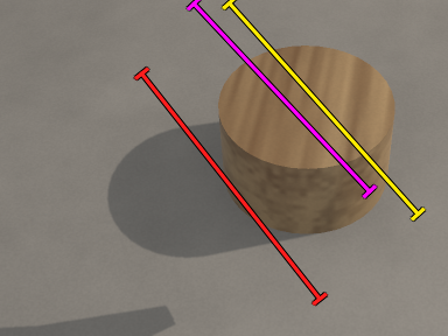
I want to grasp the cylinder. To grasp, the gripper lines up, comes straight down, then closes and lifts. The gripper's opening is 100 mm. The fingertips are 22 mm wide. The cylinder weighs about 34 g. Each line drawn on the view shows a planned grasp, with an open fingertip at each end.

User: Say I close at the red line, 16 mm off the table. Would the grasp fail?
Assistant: Yes.
